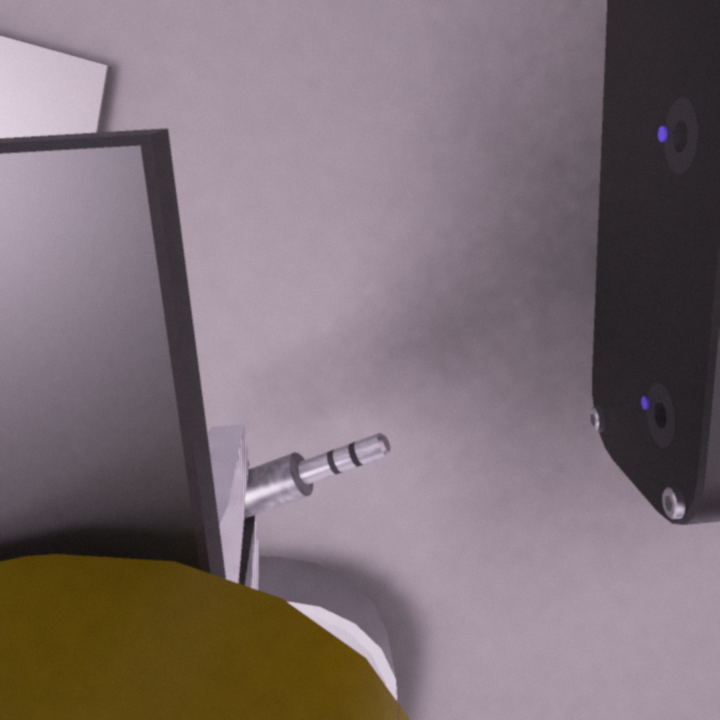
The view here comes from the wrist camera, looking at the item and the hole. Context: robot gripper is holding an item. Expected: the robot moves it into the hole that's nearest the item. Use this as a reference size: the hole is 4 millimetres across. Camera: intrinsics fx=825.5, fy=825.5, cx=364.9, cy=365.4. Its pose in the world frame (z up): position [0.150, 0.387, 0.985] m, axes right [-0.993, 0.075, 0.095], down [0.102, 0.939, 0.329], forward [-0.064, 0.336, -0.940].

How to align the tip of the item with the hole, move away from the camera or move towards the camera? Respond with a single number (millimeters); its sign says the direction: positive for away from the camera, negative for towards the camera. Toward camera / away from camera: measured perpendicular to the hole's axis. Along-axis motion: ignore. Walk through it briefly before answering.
Tip at (386, 443), hole at (660, 415)
Gap along the axis ≈ 39.7 mm
Pushed straight in, it lands at (659, 418)
Its miss has a component of 1.1 px away from the camera
Scale that way ≈ 2.92 px/mm
Offset = 1.1 / 2.92 = 0.4 mm
Answer: -0.4
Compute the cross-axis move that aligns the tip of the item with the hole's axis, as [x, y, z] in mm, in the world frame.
[0.0, -0.7, 0.1]
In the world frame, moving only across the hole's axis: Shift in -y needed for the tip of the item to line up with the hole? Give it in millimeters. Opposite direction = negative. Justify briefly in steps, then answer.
Move down in the image ≈ -0.5 mm, along [0.02, 0.91, 0.42]
Move away from the camera ≈ -0.4 mm, along [0.01, 0.42, -0.91]
y: -0.5 × 0.91 + -0.4 × 0.42 = -0.6 mm
Answer: 0.6
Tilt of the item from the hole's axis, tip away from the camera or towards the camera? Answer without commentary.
Towards
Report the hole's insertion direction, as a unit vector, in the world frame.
[-1.00, 0.02, 0.00]
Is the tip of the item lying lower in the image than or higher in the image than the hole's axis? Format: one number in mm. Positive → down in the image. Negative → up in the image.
0.5
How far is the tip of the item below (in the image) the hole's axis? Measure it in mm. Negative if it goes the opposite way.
0.5
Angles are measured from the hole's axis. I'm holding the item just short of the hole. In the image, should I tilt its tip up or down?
Down
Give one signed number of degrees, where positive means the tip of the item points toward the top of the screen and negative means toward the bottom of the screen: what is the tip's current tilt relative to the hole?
14
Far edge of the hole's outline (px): (654, 415)
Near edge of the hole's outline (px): (666, 414)
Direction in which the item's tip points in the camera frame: [0.88, -0.35, -0.32]
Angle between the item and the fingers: 103 degrees
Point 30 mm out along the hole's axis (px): (454, 433)
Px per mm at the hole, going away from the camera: 2.9
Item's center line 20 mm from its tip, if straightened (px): (243, 456)
